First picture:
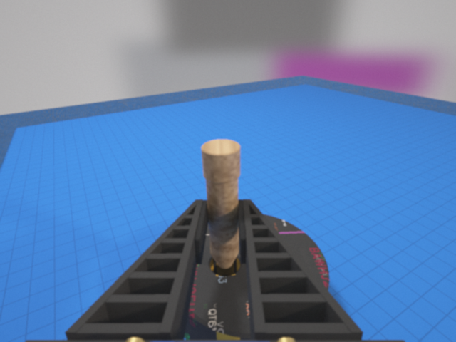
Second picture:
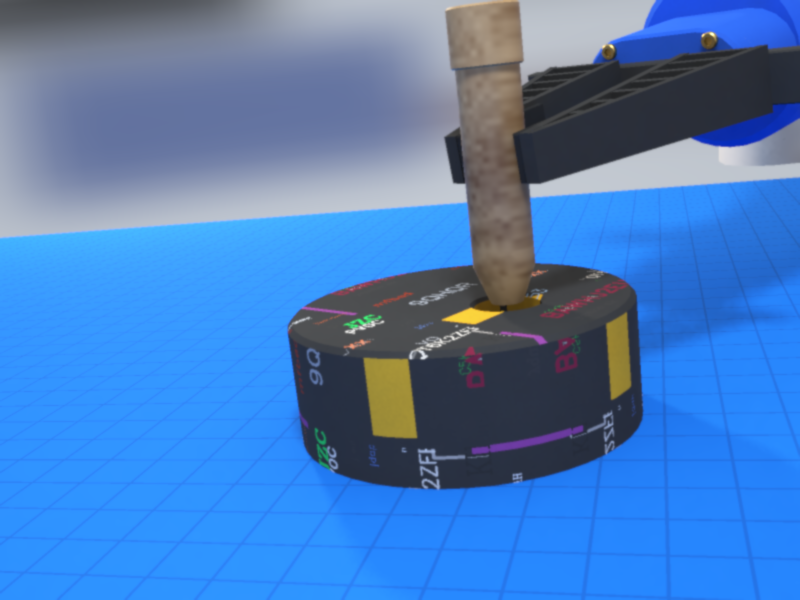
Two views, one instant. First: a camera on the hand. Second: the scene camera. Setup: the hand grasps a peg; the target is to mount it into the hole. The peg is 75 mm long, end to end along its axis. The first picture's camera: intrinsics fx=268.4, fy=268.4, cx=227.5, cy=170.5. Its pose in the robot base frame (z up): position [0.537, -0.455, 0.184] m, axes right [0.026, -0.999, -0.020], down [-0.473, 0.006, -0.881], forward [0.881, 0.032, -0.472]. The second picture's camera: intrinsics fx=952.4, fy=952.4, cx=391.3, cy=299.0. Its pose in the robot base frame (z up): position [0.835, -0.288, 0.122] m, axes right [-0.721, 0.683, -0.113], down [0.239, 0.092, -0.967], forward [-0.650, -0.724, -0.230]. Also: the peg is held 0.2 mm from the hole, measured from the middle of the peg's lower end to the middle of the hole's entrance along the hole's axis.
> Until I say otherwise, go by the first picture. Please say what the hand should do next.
It's lined up and straight, so slide it straight in.
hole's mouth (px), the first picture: [224, 263]
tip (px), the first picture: [225, 262]
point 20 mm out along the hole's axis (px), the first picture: [224, 237]
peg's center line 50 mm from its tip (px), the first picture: [222, 191]
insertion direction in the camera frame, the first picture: [0.02, 0.88, 0.47]
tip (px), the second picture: [507, 301]
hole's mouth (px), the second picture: [507, 301]
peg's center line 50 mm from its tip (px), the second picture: [490, 108]
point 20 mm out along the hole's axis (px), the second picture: [500, 226]
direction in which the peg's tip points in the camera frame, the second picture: [0.11, 0.97, 0.23]
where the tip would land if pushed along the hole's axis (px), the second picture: [507, 301]
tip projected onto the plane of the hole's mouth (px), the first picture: [225, 263]

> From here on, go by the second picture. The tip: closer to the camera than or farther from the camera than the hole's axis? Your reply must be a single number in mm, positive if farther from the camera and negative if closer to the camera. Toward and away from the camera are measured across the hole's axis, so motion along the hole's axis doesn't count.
0.0
